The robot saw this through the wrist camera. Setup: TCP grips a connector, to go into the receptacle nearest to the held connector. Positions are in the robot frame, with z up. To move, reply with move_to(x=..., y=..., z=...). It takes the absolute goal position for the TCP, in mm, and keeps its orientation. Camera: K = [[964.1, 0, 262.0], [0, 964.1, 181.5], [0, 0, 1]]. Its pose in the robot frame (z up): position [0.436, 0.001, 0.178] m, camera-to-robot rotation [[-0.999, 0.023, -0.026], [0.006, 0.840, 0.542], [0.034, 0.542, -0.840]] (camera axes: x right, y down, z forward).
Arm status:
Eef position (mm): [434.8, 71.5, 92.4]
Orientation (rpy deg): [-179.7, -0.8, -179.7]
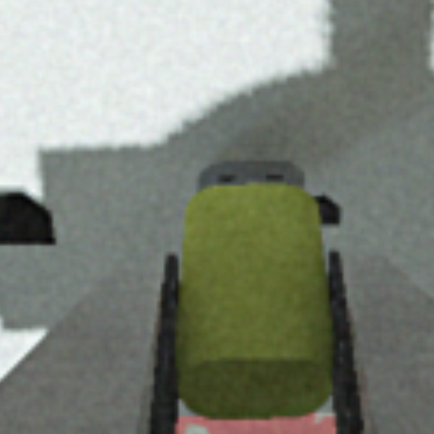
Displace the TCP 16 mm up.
move_to(x=434.8, y=71.5, z=108.4)
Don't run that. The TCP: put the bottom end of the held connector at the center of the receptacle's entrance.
move_to(x=429.7, y=78.5, z=91.2)
